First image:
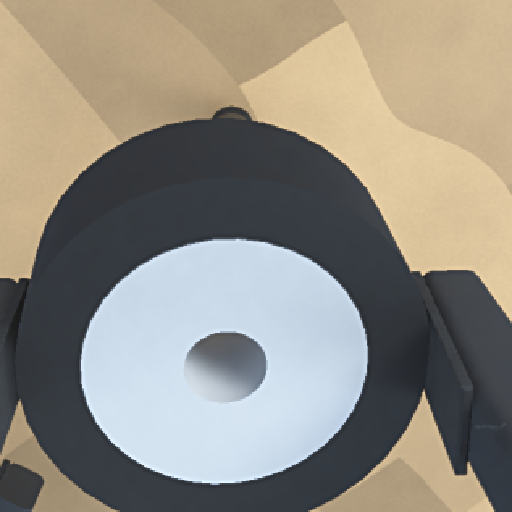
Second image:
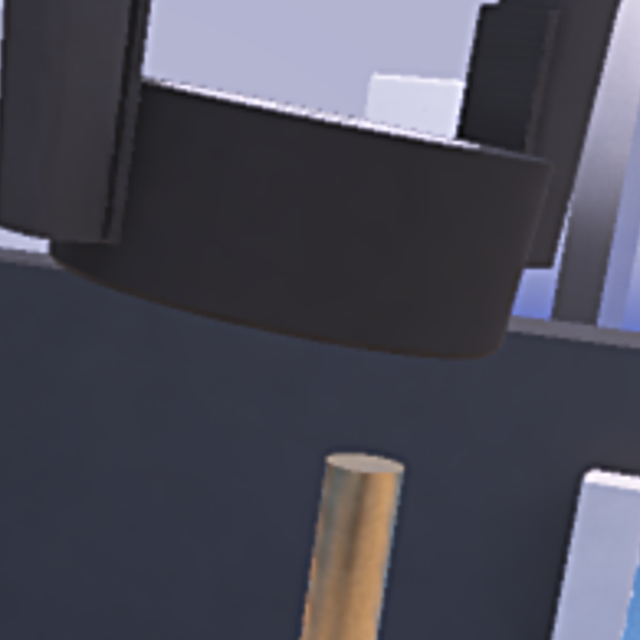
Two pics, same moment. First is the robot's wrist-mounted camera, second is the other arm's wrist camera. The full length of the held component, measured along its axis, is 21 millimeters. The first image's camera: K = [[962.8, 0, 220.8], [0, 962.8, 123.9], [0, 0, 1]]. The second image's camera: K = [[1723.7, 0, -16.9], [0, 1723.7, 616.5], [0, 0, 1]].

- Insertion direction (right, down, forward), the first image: [0.03, -0.30, 0.95]
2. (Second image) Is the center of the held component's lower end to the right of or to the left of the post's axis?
Left
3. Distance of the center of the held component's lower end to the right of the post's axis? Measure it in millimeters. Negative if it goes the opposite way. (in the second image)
-13
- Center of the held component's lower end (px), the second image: [269, 300]
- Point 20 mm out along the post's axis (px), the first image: [210, 433]
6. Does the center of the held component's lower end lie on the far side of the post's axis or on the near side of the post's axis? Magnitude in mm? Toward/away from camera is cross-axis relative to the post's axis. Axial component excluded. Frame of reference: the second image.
16 mm to the far side
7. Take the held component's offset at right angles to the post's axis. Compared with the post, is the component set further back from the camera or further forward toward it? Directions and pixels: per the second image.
Further back
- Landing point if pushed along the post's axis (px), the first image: [218, 244]
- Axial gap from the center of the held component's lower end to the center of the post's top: 14 mm
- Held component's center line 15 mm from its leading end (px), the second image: [302, 165]
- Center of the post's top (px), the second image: [365, 463]
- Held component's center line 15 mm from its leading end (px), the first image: [222, 342]
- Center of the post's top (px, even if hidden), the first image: [215, 359]
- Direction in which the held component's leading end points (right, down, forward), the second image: [-0.19, 0.93, 0.33]
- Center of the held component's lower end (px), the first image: [215, 283]
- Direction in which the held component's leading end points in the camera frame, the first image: [-0.07, -0.35, 0.93]
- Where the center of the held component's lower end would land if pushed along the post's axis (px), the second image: [254, 418]
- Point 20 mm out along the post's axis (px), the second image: [393, 272]
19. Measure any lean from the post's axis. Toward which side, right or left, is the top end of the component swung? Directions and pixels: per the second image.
right
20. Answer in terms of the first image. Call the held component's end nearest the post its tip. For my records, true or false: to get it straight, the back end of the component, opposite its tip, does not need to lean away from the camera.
True
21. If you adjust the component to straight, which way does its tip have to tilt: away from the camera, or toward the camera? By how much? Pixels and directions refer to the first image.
Away from the camera, 2.8 degrees
